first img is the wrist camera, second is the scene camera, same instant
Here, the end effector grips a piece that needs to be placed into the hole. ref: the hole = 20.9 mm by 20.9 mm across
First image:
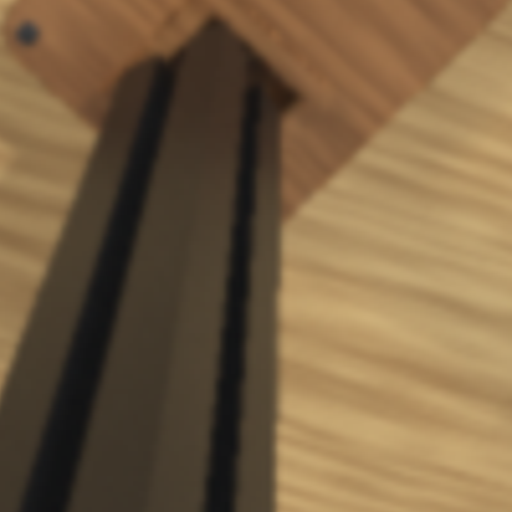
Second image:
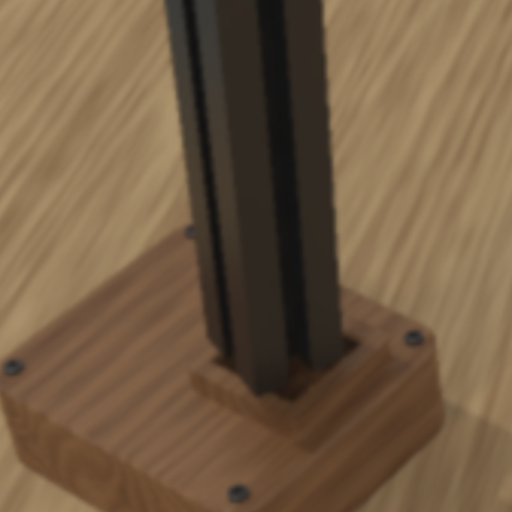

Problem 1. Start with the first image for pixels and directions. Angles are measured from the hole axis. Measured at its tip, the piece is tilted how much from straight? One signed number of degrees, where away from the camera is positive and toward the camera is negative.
-4°
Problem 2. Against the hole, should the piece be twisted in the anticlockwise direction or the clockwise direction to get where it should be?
anticlockwise
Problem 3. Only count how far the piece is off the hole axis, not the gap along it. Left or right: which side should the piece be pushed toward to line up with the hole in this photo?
right
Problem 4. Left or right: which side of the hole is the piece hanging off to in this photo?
left
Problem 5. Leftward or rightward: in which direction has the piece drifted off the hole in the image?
Leftward
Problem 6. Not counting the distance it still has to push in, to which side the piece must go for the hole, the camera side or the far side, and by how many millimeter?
To the far side, 2 mm.
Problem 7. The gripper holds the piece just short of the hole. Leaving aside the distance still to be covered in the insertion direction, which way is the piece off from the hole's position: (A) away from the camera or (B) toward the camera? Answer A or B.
B
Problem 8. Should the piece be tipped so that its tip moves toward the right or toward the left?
Its tip should move toward the left.
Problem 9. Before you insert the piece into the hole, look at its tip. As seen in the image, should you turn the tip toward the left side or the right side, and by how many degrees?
The left side, 5 degrees
